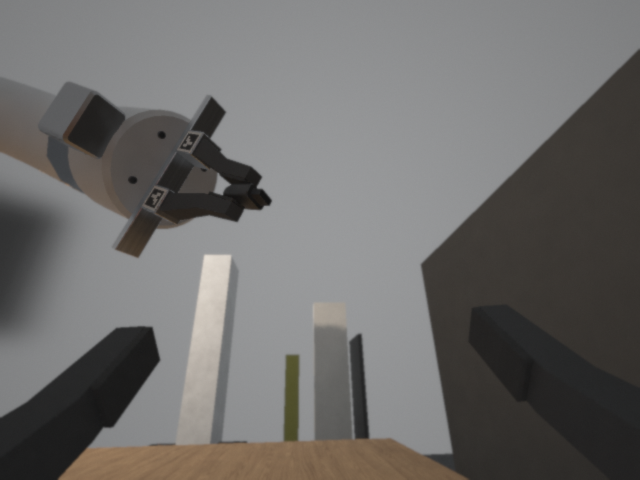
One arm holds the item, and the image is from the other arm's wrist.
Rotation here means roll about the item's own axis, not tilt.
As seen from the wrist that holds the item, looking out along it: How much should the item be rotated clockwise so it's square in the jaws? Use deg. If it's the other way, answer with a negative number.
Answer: 8
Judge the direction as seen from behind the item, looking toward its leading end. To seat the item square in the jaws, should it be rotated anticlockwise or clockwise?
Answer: Clockwise
